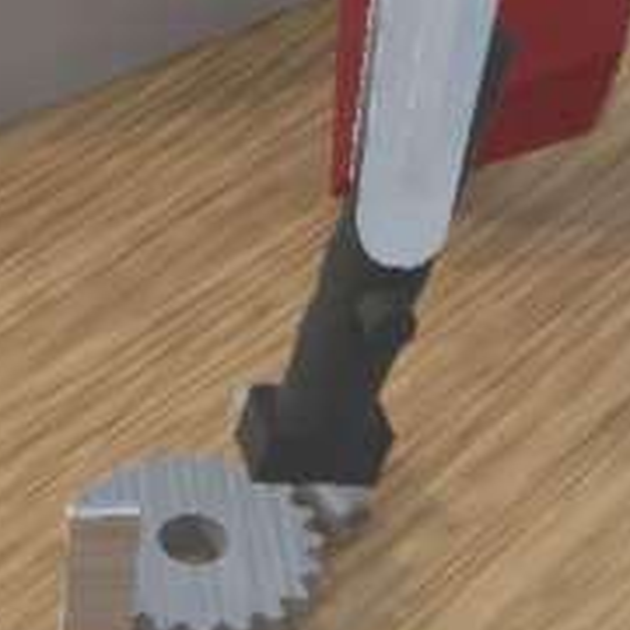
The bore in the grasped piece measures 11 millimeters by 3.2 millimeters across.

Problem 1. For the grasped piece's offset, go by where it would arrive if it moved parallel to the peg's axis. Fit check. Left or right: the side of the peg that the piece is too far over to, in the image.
Right
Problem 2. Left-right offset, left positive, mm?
-27 mm
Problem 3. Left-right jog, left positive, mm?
27 mm
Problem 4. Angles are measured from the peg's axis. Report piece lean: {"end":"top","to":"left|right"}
{"end":"top","to":"right"}
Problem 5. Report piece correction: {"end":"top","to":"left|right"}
{"end":"top","to":"left"}
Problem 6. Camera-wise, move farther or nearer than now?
Nearer
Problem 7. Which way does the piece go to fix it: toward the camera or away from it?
Toward the camera, 11 mm.
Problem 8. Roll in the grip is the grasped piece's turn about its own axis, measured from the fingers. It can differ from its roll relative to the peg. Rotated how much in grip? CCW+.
+20°
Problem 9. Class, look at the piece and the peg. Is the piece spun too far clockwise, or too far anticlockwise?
anticlockwise
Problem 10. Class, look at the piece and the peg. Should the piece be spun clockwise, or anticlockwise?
clockwise
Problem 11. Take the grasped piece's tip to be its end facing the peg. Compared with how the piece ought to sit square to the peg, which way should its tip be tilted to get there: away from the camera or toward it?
Away from the camera
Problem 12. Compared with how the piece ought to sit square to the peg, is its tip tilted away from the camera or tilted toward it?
Toward it
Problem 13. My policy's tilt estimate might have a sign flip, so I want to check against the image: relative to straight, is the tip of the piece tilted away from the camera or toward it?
The tip is tilted toward the camera.
